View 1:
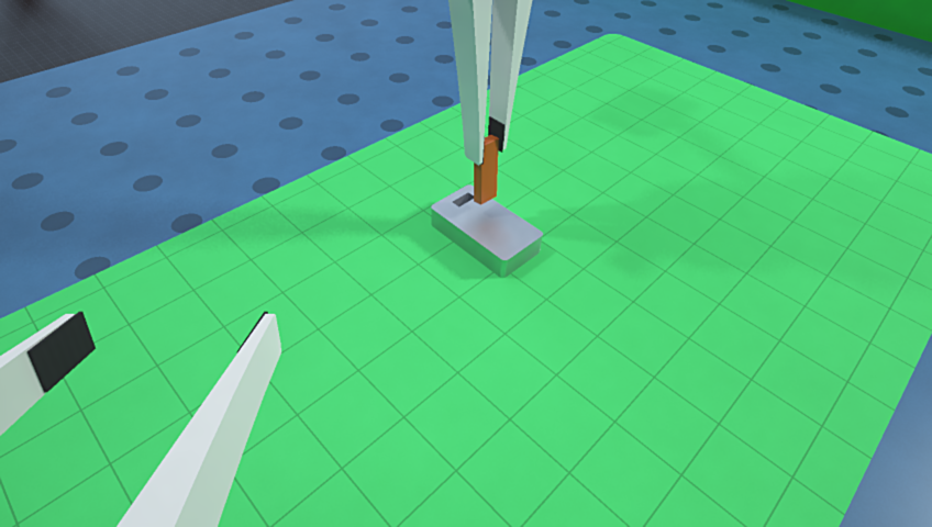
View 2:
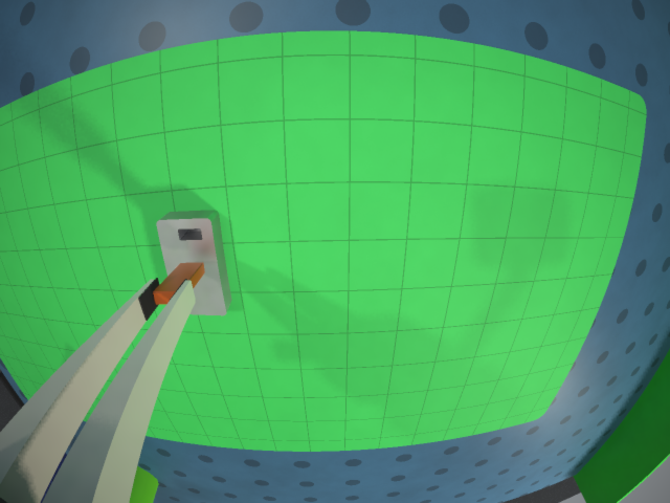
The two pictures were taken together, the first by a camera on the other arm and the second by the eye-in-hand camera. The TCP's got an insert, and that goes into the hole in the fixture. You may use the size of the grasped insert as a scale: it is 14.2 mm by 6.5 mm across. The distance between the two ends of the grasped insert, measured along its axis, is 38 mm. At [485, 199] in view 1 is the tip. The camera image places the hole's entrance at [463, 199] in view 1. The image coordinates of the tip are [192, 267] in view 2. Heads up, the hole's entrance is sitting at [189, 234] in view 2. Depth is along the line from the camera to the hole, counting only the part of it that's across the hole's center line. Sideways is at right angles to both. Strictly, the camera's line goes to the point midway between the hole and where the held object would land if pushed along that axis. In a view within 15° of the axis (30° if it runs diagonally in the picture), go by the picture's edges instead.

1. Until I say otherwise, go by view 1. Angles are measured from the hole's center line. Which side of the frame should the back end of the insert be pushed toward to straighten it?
Right
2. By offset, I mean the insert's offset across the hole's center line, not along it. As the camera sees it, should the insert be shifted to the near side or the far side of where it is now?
the far side
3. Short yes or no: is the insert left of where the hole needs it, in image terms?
No
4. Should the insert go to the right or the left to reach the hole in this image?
The left
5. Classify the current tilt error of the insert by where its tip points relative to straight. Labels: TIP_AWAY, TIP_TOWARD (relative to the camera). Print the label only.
TIP_TOWARD
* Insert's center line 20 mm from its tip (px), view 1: [485, 169]
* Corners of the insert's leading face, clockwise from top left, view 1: [474, 201], [489, 193], [495, 196], [480, 205]
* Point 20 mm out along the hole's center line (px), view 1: [464, 173]
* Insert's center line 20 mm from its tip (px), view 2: [180, 282]
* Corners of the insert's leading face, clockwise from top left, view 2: [181, 263], [202, 262], [204, 272], [182, 272]
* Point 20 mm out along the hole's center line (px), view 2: [176, 249]
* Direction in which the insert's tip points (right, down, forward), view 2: [-0.09, -0.31, 0.95]
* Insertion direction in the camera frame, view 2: [-0.04, -0.42, 0.91]
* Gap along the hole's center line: 9 mm
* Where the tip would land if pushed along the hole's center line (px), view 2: [197, 260]
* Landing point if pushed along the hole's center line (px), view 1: [484, 210]
